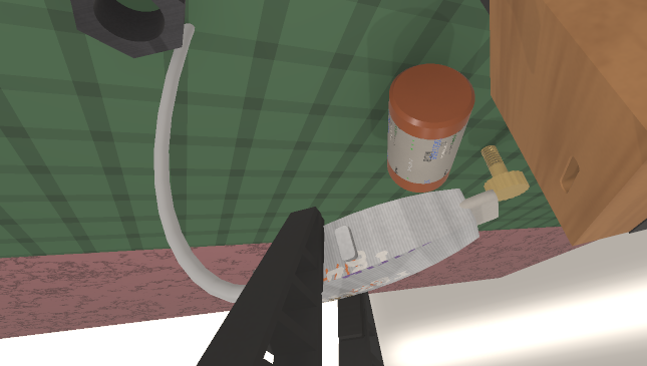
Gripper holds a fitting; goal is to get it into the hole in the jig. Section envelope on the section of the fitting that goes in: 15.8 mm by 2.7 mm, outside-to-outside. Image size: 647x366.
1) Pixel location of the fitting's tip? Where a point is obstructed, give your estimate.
[495, 203]

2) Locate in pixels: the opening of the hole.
[568, 175]

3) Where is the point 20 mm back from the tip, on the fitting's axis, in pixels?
[414, 234]

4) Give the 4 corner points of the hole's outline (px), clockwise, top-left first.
[571, 155], [579, 167], [566, 194], [559, 182]

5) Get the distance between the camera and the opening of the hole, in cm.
9.2 cm

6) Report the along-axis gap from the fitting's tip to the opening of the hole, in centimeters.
1.60 cm

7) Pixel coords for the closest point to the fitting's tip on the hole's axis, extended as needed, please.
[493, 197]

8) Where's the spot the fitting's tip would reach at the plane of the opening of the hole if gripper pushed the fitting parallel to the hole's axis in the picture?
[569, 182]

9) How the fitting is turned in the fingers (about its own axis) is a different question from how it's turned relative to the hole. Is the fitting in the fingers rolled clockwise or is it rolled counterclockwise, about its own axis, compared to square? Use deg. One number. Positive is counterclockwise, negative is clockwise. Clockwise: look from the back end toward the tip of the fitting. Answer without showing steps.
-16.8

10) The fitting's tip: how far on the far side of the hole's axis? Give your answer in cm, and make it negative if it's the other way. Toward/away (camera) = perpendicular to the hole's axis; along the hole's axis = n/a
0.11

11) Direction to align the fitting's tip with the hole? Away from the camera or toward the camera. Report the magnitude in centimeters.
Toward, 0.11 cm

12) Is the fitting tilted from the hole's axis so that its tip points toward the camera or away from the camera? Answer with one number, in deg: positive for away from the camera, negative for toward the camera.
0.5

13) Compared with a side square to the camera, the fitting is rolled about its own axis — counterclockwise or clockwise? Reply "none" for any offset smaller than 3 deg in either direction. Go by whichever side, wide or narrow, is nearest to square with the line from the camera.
Counterclockwise

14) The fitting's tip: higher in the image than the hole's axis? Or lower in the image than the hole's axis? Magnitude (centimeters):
Lower, 0.14 cm

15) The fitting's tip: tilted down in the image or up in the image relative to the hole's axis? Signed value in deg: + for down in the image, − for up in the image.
-4.9

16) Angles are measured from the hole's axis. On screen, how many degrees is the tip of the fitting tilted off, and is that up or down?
4.9°, up
